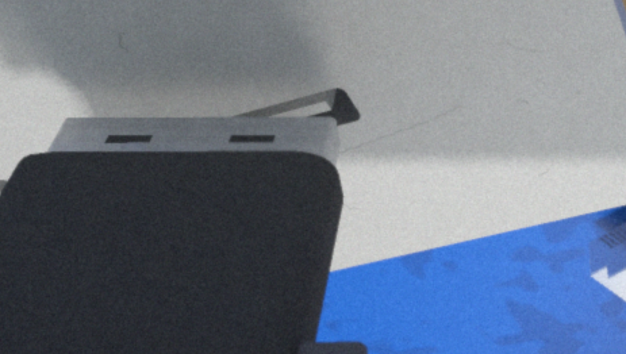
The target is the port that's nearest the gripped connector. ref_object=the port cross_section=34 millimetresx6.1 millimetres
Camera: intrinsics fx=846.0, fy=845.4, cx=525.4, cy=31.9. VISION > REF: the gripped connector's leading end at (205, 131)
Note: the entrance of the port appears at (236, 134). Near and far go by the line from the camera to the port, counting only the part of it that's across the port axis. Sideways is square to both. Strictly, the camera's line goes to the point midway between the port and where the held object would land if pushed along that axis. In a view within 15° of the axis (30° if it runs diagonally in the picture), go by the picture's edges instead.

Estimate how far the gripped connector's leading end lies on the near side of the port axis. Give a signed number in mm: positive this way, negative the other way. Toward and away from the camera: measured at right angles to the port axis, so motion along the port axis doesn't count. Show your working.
Leading end at (205, 131), port at (236, 134)
Gap along the axis ≈ 4.3 mm
Pushed straight in, it lands at (214, 107)
Its miss has a component of 18.7 px to the near side
Scale that way ≈ 5.31 px/mm
Offset = 18.7 / 5.31 = 3.5 mm
=> 3.5
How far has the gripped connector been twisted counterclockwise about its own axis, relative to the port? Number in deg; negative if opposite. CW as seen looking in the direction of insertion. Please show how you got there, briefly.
Across its leading end, its midline runs from (71, 131) to (338, 130)
Matched to the port, that would run from (92, 160) to (324, 99)
So it's rolled about 19° clockwise
=> -19
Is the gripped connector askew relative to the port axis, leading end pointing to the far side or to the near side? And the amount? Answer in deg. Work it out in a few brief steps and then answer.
If it were straight, the gripped connector would be seen about 48° from end-on
It's seen about 50° from end-on
Its rear end leans 50 - 48 = 2° to the far side, so its leading end points to the near side
=> 2° to the near side
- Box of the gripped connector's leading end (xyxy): [63, 115, 341, 146]
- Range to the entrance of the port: 11.9 cm
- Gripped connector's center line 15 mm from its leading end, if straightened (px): (166, 227)
